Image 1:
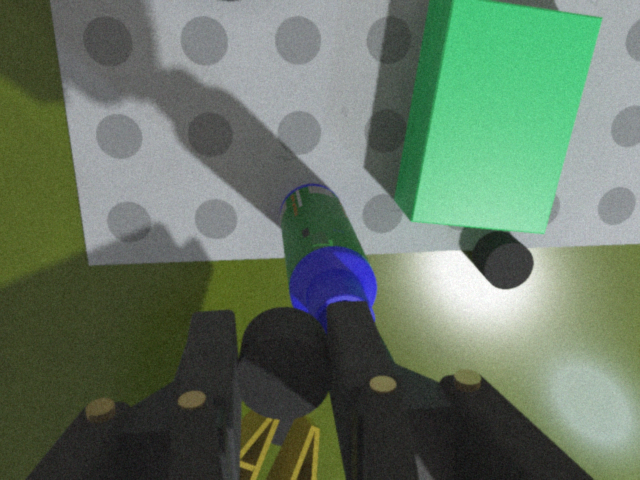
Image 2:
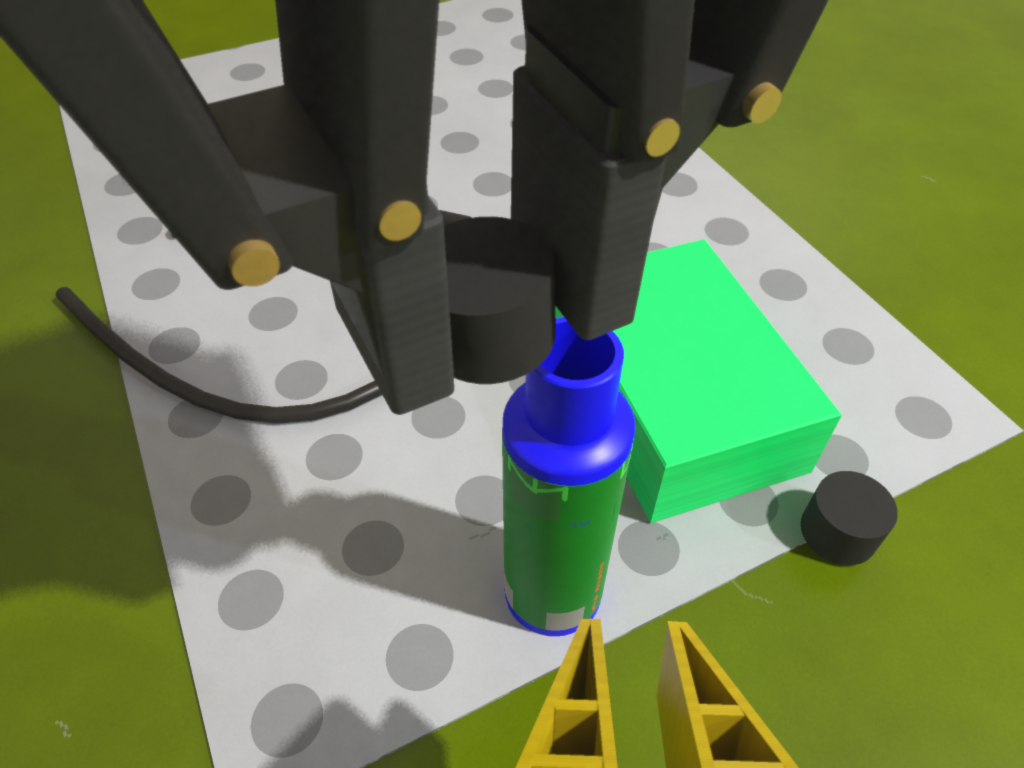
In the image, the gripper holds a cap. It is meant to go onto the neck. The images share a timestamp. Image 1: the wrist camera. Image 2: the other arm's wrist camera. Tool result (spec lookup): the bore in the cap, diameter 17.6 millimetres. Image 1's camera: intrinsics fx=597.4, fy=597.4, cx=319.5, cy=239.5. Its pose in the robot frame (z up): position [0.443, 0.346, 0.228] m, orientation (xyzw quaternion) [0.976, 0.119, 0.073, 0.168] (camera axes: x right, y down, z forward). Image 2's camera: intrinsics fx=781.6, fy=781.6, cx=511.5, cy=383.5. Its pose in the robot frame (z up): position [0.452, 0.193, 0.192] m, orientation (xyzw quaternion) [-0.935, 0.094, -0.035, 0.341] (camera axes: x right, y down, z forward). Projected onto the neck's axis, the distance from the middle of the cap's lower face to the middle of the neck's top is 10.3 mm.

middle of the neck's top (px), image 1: (343, 324)
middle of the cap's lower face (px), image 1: (284, 344)
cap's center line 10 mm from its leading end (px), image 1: (283, 367)
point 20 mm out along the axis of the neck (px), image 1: (355, 366)
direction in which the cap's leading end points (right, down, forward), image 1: [-0.03, -0.34, 0.94]
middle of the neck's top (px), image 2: (575, 349)
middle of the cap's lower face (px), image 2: (490, 334)
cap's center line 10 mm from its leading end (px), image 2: (484, 288)
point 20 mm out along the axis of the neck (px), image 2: (583, 260)
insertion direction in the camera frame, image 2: [0.00, 0.64, 0.76]
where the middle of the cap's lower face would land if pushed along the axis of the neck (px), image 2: (491, 377)
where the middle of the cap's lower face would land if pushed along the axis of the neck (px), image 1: (283, 324)

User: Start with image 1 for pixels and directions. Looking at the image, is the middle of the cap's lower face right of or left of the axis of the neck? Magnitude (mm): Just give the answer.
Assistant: 15 mm left

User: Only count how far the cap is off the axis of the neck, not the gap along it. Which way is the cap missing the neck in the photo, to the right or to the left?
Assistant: It's missing it to the left.

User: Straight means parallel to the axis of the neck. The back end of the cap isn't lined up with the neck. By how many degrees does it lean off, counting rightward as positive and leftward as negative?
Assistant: -4°

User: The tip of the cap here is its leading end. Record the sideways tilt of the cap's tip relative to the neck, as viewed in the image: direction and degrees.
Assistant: Right, 4°

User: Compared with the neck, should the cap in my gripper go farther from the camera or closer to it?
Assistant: It should go farther from the camera.

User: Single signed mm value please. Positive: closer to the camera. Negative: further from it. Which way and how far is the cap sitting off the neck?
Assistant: 3

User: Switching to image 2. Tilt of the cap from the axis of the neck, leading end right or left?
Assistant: right

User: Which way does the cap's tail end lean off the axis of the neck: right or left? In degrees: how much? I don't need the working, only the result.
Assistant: 4 degrees left
